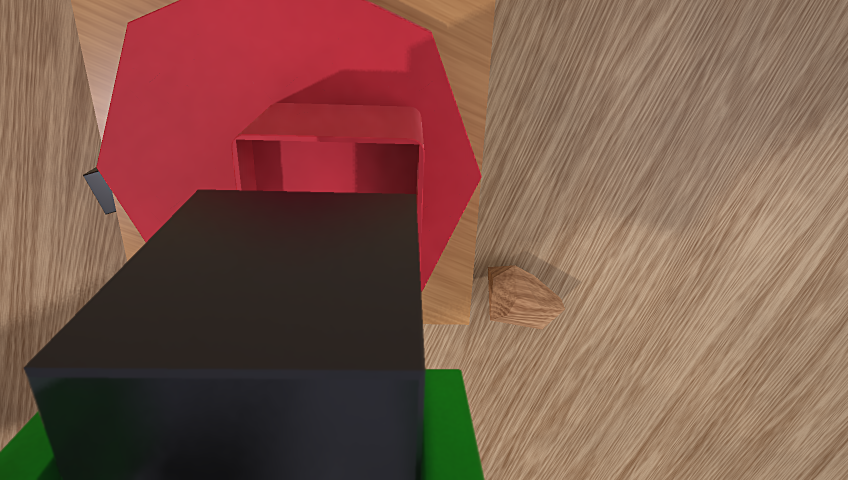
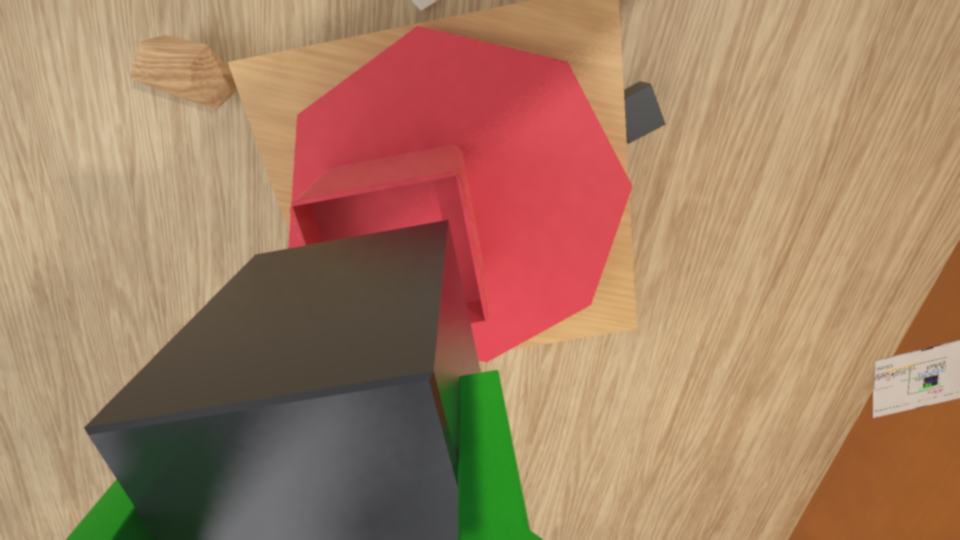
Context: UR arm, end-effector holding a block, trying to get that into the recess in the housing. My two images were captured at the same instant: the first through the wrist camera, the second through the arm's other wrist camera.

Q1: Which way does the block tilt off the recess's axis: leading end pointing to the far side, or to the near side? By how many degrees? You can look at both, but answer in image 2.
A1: 0°
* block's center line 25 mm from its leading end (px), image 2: (363, 365)
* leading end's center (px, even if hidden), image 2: (377, 320)
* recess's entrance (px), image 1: (331, 225)
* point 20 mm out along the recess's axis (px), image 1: (323, 249)
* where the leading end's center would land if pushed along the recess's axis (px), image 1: (332, 225)
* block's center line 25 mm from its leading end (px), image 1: (299, 332)
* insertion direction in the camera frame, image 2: [-0.02, -0.42, 0.91]
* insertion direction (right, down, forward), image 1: [-0.02, -0.42, 0.91]
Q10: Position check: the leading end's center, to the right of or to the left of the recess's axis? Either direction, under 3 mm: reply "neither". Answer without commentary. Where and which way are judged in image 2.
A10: neither
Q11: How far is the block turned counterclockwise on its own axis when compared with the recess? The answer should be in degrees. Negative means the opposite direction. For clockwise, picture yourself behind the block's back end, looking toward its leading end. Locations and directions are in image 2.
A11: 0
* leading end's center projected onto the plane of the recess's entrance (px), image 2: (393, 266)
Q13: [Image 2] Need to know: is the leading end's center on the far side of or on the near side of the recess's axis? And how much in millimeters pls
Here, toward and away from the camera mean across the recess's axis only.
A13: 0.1 mm to the far side
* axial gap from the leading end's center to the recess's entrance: 43.6 mm
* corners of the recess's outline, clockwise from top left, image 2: (292, 206), (456, 175), (485, 320), (340, 345)
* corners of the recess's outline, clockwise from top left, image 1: (235, 139), (419, 144), (414, 300), (253, 297)
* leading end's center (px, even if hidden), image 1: (314, 284)
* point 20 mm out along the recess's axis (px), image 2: (387, 288)
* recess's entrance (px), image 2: (394, 266)
